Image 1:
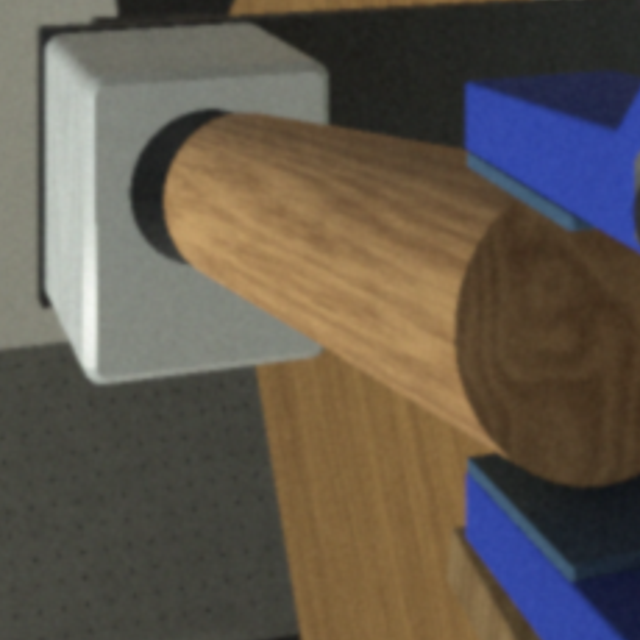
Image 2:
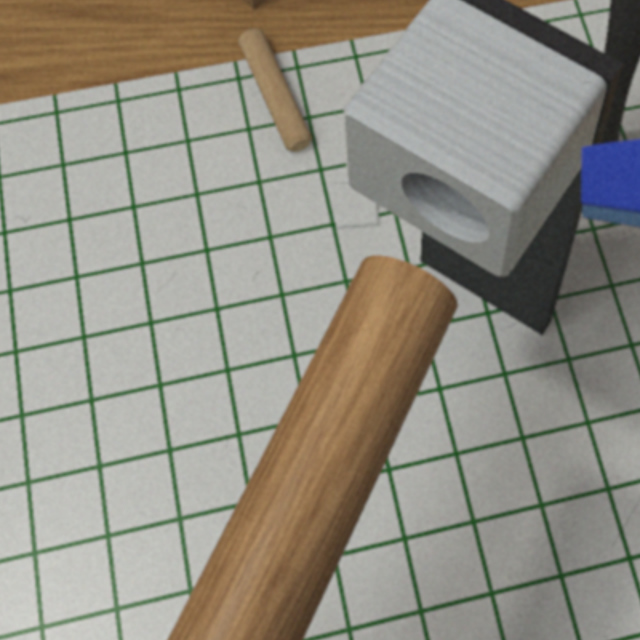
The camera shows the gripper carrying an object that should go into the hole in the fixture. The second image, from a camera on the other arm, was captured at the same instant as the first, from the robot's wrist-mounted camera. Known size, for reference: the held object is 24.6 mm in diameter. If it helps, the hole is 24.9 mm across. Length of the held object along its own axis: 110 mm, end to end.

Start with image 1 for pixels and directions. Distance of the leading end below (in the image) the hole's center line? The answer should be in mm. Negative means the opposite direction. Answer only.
-3.8
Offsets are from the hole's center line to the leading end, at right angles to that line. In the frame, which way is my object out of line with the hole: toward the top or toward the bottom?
top
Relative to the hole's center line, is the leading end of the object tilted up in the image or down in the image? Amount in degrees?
Down, 9°
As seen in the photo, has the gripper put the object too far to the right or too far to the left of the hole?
It has put it too far to the right.
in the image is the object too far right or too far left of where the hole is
too far right
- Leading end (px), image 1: (246, 197)
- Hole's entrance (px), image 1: (206, 187)
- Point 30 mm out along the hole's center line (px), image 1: (258, 241)
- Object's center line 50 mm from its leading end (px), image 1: (356, 238)
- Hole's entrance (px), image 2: (444, 208)
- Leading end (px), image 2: (409, 285)
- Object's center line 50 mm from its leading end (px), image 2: (312, 482)
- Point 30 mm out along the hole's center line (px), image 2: (373, 306)
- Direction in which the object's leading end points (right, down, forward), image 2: [0.40, -0.78, 0.48]
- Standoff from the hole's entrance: 20.9 mm
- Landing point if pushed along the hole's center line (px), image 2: (457, 217)
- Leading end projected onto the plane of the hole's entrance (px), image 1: (210, 163)
